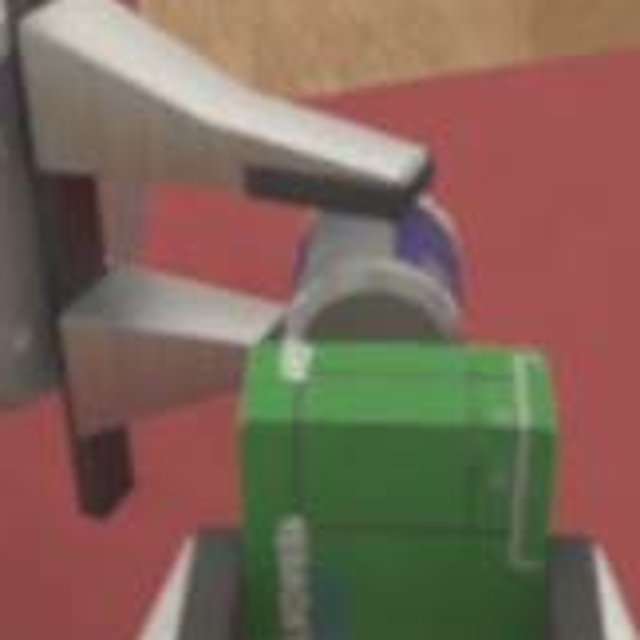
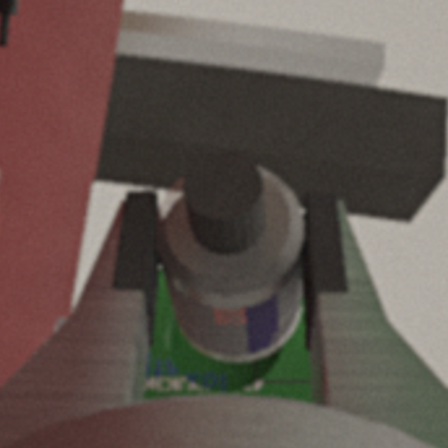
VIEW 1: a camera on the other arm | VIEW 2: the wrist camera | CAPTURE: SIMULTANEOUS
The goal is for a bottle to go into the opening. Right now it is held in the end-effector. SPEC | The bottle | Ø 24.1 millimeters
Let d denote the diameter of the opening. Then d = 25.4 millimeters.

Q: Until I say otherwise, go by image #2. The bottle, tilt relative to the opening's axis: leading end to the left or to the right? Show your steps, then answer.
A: Leading end at (237, 305)
30 mm back along its center line: (229, 235)
If it were straight, that would be at (240, 234)
The difference has a component of 10.8 px to the left
At about 6.15 px/mm, that's 10.8 / 6.15 = 1.8 mm
Its back end leans asin(1.8 / 30) = 3° that way, so its leading end points to the right
Answer: right

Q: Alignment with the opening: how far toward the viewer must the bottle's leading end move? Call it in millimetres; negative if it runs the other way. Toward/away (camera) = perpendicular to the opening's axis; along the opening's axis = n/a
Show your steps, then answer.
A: Image #2: leading end at (237, 305), opening at (224, 336)
Image #1: leading end at (373, 358), opening at (396, 491)
Let g be the gap along the axis, d the offset away from image #2's camera, and s the offset to the right in image #2
s ≈ 2.6 mm
In image #2 it looks 5.8 mm out along the axis: 0.35 g + 0.94 d - 0.02 s = 5.8
In image #1 it looks 17.1 mm out along the axis: 0.6 g + 0.01 d + 0.8 s = 17.1
Solving: g = 25.1 mm, d = -3.1 mm
Answer: -3.1
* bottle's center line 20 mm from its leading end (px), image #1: (376, 291)
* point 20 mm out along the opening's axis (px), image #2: (224, 300)
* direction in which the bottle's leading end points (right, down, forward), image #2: [0.18, 0.44, 0.88]
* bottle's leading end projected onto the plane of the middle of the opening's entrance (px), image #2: (236, 350)
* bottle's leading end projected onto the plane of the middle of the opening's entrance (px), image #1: (369, 472)

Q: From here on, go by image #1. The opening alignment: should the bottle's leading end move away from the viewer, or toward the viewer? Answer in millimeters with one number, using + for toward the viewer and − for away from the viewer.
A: -2.5

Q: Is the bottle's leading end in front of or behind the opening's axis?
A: in front
